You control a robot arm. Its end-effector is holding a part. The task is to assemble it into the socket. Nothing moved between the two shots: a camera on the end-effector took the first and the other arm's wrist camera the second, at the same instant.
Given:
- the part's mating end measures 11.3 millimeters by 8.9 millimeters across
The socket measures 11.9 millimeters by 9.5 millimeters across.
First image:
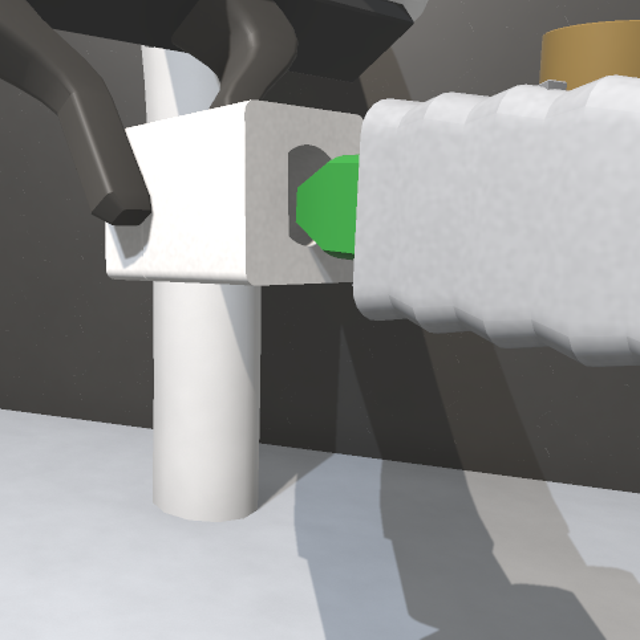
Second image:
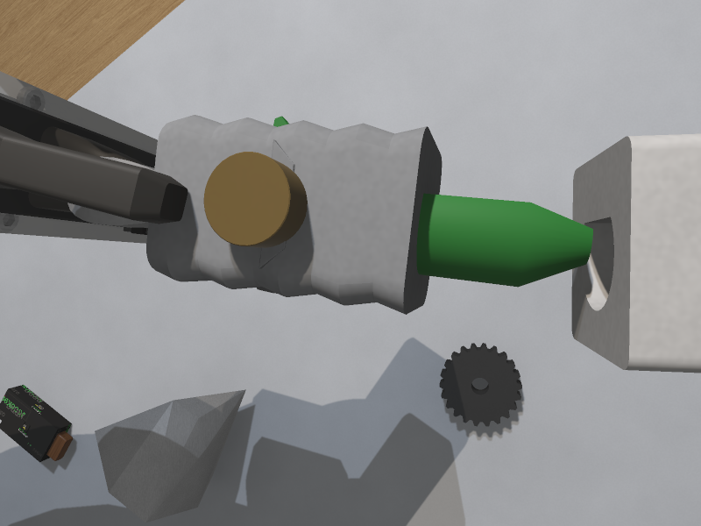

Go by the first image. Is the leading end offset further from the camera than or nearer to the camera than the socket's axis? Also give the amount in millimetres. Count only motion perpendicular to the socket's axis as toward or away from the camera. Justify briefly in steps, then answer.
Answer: The first image: leading end at (305, 204), socket at (309, 195)
The second image: leading end at (588, 242), socket at (596, 253)
Let g be the gap along the axis, d the offset away from the first image's camera, and s the offset downward in the first image
s ≈ 1.1 mm
In the first image it looks -0.5 mm out along the axis: 0.75 g + 0.66 d = -0.5
In the second image it looks -1.2 mm across the axis (down is positive): 1.0 d + 0.09 s = -1.2
Solving: g = 0.5 mm, d = -1.3 mm
So: 1.3 mm nearer

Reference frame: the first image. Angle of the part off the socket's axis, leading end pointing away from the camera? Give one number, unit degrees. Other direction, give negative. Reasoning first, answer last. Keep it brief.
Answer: Leading end at (305, 204)
30 mm back along its center line: (556, 218)
If it were straight, that would be at (579, 186)
The difference has a component of 21.0 px nearer to the camera
At about 5.98 px/mm, that's 21.0 / 5.98 = 3.5 mm
Its back end leans asin(3.5 / 30) = 7° that way, so its leading end points further from the camera
So: +7

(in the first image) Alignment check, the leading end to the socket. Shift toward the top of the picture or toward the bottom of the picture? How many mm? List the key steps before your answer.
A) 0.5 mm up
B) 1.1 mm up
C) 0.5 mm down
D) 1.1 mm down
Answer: Leading end at (305, 204), socket at (309, 195)
Gap along the axis ≈ 0.5 mm
Pushed straight in, it lands at (302, 205)
Its miss has a component of 9.1 px toward the bottom of the picture
Scale that way ≈ 8.58 px/mm
Offset = 9.1 / 8.58 = 1.1 mm
So: B

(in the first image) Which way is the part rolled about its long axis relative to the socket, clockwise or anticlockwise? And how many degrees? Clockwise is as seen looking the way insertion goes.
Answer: 1° anticlockwise
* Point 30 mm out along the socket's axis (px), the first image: (580, 173)
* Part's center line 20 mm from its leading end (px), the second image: (404, 224)
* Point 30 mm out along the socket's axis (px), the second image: (317, 252)
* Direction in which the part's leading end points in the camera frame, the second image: [0.96, 0.12, -0.26]
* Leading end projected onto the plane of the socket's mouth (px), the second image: (593, 242)

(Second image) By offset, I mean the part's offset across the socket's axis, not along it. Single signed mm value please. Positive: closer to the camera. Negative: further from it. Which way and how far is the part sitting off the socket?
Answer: -1.2

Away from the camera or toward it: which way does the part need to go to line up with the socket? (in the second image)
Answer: toward

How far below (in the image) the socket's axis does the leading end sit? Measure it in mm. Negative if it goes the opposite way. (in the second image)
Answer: -1.2
